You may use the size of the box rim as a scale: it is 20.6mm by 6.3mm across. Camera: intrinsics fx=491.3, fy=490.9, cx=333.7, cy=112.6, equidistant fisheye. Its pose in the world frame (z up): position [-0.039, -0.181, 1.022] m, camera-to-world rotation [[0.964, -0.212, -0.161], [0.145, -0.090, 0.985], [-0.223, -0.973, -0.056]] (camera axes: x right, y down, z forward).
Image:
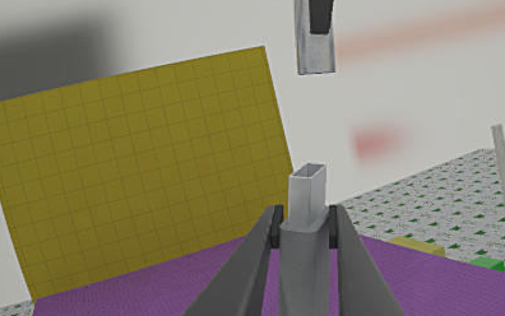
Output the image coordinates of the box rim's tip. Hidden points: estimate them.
(308, 169)
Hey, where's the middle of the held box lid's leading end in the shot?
(315, 73)
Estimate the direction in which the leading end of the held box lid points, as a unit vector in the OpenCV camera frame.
[0.07, 0.99, 0.09]
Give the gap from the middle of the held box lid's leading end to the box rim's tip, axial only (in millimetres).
27.4 mm
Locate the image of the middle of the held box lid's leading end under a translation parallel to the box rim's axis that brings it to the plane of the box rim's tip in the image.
(312, 166)
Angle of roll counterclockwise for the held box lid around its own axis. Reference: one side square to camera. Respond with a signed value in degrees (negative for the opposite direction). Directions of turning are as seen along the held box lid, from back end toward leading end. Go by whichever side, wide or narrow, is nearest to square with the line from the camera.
3
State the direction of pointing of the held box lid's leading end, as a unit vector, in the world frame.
[-0.16, 0.01, -0.99]
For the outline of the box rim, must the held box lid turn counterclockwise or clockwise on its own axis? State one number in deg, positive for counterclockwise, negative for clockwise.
-17
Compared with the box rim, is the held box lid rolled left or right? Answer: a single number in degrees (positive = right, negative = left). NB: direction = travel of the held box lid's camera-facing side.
17
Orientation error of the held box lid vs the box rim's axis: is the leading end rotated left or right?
right
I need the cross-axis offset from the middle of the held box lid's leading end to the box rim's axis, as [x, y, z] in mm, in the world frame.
[-0.2, -4.2, 0.0]
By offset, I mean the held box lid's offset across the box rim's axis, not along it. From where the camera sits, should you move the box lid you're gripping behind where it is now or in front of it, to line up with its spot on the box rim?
In front
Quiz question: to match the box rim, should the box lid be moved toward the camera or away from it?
Toward it
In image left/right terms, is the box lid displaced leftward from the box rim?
No
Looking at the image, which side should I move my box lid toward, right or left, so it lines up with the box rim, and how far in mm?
Left, 1.0 mm
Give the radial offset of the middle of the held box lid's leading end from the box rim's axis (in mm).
4.2 mm
